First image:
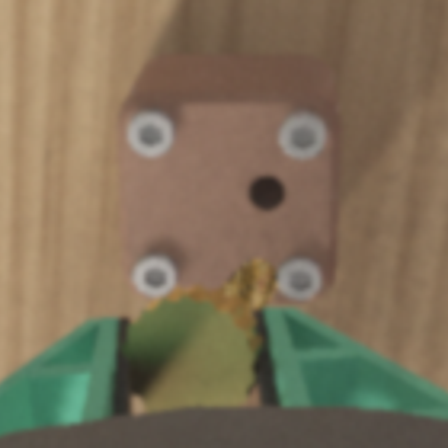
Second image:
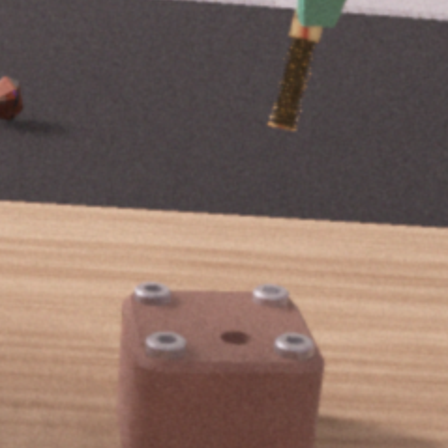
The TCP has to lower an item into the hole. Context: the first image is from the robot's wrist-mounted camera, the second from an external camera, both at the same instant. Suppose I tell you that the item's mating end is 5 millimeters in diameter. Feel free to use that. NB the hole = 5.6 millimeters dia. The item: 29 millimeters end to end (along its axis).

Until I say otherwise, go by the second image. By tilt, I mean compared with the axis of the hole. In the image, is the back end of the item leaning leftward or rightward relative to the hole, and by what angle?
Rightward, 8°
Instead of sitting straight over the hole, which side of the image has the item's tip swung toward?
Left
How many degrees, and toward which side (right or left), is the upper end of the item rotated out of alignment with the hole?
8° to the right
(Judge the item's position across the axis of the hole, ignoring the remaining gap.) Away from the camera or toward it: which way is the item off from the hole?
away
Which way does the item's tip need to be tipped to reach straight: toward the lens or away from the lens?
Away from the lens, by 13°.
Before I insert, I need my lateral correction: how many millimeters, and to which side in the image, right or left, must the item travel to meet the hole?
4.1 mm, left
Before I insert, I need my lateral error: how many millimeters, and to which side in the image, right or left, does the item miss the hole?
4.1 mm, right
